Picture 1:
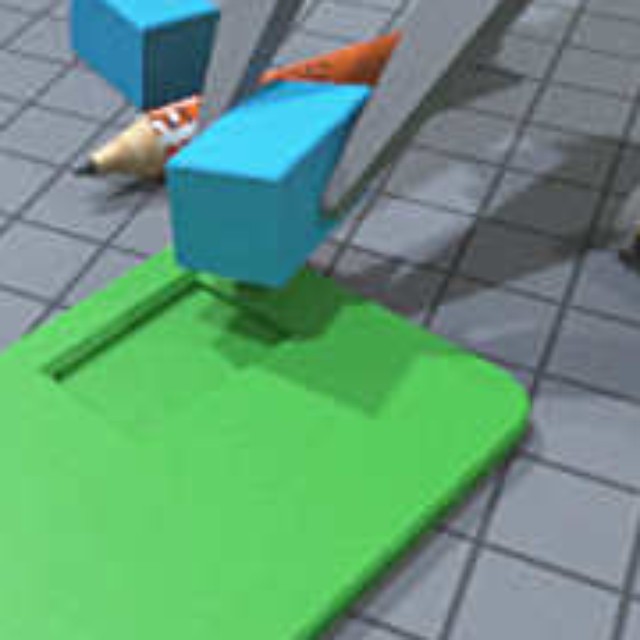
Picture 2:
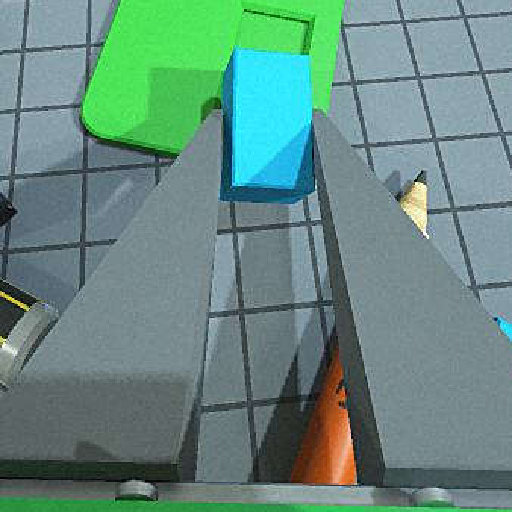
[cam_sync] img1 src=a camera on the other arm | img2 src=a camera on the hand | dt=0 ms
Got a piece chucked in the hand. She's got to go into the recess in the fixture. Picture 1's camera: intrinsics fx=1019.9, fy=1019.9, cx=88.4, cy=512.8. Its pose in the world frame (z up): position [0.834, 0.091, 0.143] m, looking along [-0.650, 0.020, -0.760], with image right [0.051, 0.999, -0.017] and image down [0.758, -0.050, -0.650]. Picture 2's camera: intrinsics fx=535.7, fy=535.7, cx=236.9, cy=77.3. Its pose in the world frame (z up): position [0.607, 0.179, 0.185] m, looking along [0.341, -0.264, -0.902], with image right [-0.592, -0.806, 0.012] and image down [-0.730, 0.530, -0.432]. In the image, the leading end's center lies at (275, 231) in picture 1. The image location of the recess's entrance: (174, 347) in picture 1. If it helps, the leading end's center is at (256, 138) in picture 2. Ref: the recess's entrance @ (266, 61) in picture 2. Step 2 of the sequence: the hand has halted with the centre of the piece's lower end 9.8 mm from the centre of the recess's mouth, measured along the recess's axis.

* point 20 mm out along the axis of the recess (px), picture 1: (179, 265)
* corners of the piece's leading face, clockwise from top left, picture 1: (181, 268), (272, 182), (364, 196), (278, 288)
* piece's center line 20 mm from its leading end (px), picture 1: (272, 139)
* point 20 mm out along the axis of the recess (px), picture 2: (269, 34)
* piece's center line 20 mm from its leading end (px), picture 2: (270, 119)
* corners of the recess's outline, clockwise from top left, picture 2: (243, 5), (310, 18), (291, 123), (218, 109)
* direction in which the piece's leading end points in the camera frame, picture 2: [-0.19, 0.40, 0.90]
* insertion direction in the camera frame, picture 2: [-0.01, 0.43, 0.90]
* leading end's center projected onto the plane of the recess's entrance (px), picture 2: (254, 148)
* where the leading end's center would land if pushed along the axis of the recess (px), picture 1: (269, 269)

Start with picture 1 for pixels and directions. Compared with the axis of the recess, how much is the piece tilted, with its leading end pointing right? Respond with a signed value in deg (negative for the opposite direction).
8

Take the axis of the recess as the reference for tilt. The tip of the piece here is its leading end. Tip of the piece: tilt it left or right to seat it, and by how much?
Left by 8°

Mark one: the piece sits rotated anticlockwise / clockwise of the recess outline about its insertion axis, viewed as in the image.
anticlockwise

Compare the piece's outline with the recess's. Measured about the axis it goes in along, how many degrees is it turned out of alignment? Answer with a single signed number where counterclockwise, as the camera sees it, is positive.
+11 degrees

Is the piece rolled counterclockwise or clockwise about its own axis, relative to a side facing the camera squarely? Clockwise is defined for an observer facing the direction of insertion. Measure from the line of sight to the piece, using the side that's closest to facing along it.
clockwise

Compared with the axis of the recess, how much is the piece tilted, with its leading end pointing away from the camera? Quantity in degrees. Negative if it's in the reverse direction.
-6

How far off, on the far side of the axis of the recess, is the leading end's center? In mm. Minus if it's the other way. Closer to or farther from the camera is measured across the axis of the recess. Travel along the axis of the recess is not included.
29

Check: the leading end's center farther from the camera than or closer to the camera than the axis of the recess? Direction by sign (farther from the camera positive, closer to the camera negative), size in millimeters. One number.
29

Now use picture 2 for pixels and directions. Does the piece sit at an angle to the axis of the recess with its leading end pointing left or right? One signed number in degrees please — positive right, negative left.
-10

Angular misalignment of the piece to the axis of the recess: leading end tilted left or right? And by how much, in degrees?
left, 10 deg
